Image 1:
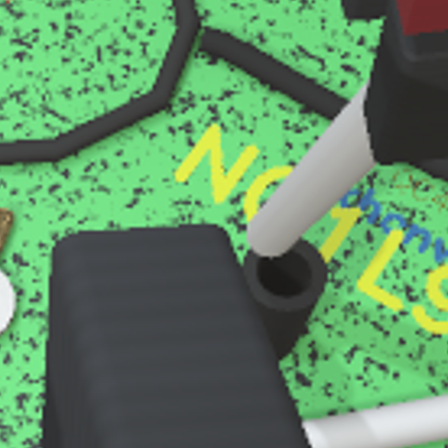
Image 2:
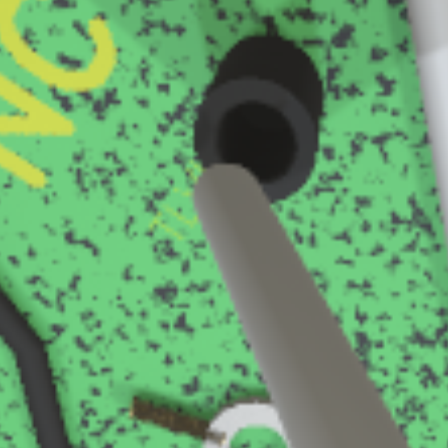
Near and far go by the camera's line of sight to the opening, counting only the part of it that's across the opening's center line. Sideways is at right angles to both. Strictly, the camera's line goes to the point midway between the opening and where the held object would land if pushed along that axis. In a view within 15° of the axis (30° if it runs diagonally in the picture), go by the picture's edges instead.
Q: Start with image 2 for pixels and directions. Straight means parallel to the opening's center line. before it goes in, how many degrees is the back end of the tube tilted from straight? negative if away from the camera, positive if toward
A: +5°
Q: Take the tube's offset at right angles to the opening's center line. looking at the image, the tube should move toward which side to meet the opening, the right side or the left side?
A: the right side
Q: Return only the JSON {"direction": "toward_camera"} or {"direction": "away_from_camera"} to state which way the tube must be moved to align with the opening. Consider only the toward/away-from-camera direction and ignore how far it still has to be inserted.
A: {"direction": "toward_camera"}
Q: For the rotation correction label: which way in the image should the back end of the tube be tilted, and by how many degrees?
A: Left, 12°
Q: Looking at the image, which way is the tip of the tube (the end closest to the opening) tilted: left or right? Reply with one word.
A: left
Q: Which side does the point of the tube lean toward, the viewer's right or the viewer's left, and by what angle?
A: The viewer's left, 12°
